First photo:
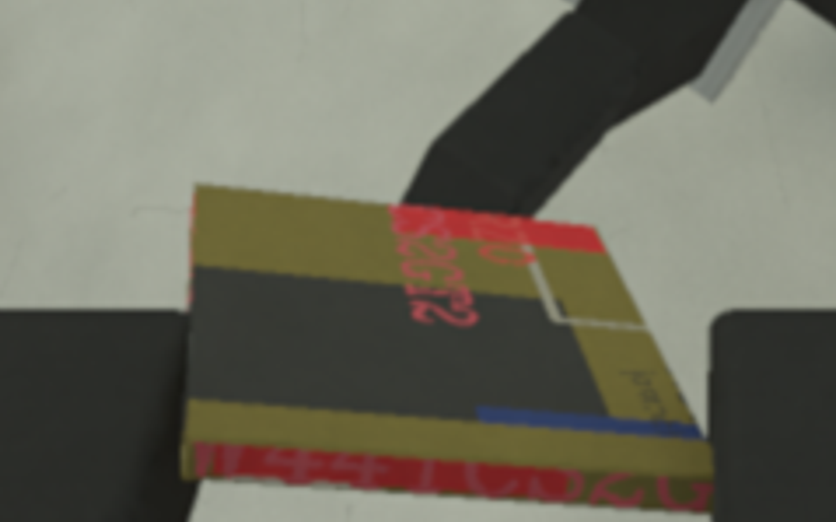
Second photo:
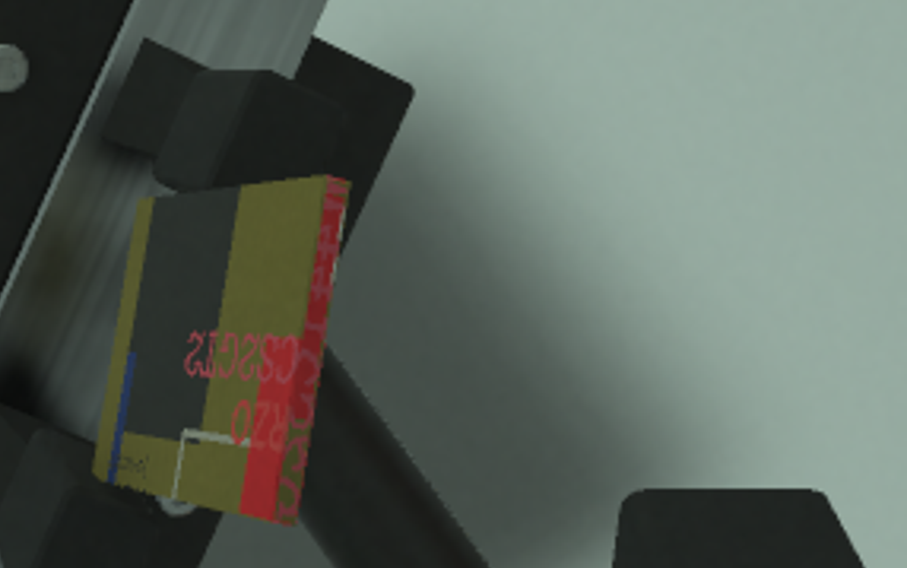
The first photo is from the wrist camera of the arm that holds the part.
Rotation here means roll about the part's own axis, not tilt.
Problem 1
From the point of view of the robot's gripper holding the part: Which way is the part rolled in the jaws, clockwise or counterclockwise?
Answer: Clockwise

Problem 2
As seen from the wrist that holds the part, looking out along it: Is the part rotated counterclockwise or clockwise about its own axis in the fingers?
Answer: Clockwise
